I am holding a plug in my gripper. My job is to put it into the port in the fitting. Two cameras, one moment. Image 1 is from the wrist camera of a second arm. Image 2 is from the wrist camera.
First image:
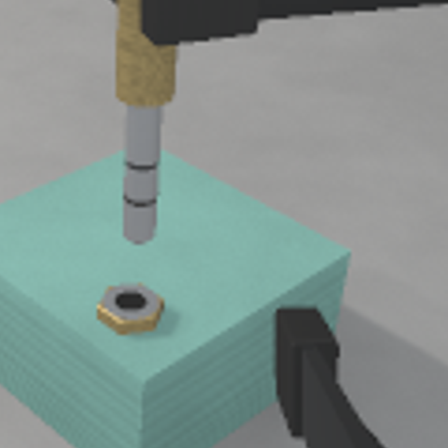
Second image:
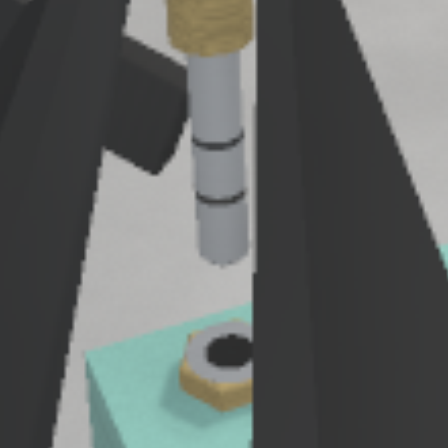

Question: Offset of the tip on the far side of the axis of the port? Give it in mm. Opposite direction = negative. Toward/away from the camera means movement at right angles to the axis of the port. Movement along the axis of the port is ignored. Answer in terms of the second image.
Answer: -1
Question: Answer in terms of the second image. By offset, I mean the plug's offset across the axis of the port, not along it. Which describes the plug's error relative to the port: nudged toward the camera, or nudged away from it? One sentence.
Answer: It's nudged toward the camera.
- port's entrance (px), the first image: (130, 301)
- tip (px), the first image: (138, 237)
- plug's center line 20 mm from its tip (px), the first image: (142, 144)
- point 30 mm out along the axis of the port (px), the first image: (135, 170)
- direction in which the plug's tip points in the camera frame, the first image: [-0.03, 0.81, 0.59]
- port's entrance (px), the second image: (230, 351)
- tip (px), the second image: (224, 254)
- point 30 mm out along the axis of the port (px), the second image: (218, 142)
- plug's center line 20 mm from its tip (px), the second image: (216, 110)
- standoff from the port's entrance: 15 mm
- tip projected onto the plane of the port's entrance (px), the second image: (230, 358)
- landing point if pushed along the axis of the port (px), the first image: (136, 300)
